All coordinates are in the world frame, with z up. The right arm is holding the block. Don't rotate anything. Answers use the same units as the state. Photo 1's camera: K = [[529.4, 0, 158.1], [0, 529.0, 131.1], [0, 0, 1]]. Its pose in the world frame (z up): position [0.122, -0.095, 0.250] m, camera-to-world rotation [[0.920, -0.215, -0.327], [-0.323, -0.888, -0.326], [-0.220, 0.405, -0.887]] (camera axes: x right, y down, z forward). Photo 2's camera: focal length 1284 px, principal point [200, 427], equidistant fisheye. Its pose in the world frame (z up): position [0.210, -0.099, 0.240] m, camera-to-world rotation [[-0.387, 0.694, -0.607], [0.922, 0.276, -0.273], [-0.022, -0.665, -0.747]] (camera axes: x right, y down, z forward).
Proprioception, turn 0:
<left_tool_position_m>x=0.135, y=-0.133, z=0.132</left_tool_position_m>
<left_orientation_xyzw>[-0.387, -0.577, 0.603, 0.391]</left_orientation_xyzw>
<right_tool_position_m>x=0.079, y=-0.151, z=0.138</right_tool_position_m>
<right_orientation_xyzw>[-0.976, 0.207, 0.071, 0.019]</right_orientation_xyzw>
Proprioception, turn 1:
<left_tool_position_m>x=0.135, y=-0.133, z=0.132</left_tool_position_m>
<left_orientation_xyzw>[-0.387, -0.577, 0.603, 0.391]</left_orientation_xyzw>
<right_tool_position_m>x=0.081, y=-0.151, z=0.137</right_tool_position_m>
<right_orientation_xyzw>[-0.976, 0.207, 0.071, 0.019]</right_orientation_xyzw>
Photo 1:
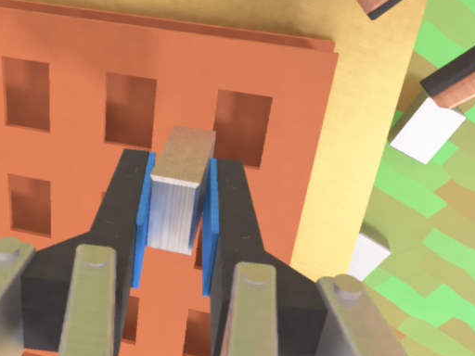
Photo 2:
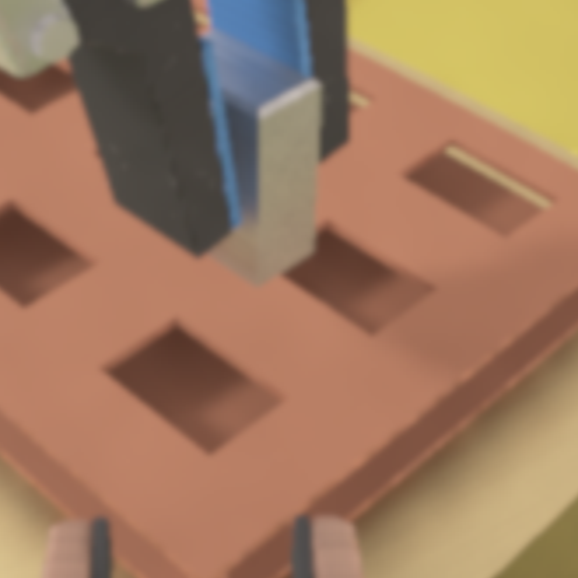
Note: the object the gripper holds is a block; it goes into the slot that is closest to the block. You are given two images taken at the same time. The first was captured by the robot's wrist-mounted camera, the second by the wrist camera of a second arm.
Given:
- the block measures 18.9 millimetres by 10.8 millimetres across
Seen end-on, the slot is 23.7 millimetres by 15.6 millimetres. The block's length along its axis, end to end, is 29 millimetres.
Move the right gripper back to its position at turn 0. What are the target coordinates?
x=0.079, y=-0.151, z=0.138
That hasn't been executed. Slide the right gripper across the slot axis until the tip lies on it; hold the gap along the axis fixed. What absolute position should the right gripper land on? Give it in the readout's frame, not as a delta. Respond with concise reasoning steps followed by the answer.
Now at x=0.081, y=-0.151, z=0.137
Move by x=0.011, y=-0.003, z=0.000
x: 0.081 + 0.011 = 0.092
y: -0.151 - 0.003 = -0.154
z: 0.137 + 0.000 = 0.137
Answer: x=0.092, y=-0.154, z=0.137
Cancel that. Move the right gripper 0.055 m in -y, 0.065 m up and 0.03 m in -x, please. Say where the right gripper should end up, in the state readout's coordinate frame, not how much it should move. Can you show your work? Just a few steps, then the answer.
Now at x=0.081, y=-0.151, z=0.137
Move by x=-0.030, y=-0.055, z=0.065
x: 0.081 - 0.030 = 0.051
y: -0.151 - 0.055 = -0.206
z: 0.137 + 0.065 = 0.202
Answer: x=0.051, y=-0.206, z=0.202
